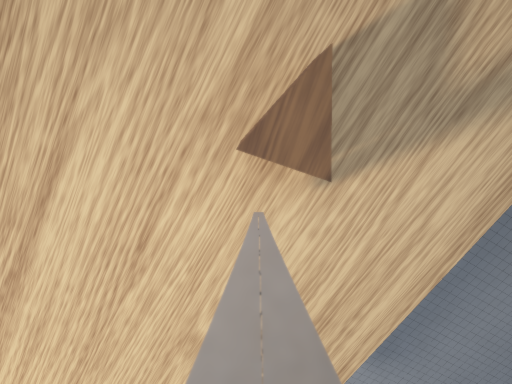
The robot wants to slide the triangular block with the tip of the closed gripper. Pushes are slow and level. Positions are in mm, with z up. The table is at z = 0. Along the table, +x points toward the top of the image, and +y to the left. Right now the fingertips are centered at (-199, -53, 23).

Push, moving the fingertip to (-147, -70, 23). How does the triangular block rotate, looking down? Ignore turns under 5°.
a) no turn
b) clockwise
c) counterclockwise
a
